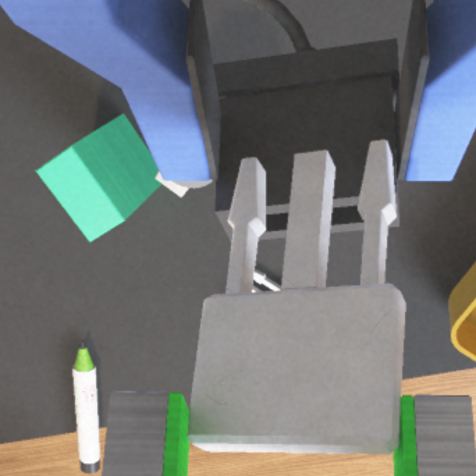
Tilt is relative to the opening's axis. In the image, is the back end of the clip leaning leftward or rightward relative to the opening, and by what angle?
Leftward, 5°
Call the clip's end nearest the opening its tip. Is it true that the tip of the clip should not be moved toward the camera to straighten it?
Yes
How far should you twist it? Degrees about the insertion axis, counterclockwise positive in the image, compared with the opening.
-8
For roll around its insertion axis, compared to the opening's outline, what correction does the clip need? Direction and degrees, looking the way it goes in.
Clockwise 8°
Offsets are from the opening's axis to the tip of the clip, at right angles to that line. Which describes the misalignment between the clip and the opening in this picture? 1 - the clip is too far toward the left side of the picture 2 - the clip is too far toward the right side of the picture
2
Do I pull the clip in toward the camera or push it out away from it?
Push it out away from the camera, 19.6 mm.
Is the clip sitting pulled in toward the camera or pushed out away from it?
Pulled in toward the camera, 19.6 mm.
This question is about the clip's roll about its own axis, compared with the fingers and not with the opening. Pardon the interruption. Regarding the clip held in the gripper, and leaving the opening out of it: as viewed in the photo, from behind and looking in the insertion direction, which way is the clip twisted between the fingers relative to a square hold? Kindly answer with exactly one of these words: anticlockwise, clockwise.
anticlockwise
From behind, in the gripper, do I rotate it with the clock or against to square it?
with
